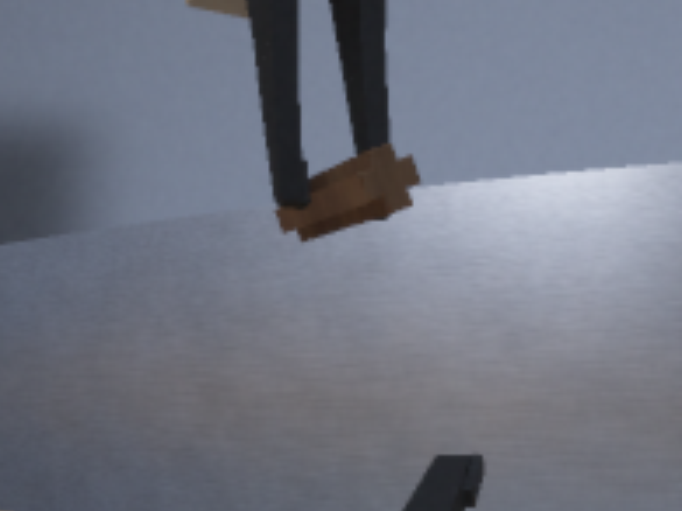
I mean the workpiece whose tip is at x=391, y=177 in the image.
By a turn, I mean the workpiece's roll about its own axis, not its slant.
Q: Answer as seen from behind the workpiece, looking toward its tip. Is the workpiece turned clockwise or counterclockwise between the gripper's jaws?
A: Clockwise
